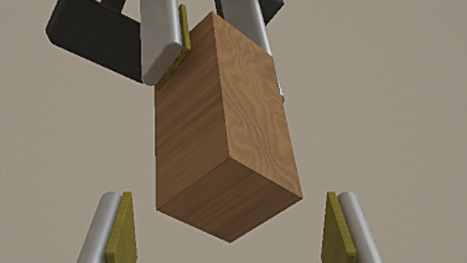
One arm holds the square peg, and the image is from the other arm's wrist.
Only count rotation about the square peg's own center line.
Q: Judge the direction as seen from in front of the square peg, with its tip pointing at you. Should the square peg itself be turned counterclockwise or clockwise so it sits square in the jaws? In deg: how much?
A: 8 degrees counterclockwise
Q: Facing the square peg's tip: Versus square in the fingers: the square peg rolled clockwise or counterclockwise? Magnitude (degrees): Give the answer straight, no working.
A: 8 degrees clockwise
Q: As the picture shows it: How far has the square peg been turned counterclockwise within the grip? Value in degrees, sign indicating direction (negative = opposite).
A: -8
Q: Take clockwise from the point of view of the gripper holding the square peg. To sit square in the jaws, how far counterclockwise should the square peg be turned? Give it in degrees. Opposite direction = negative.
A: -8
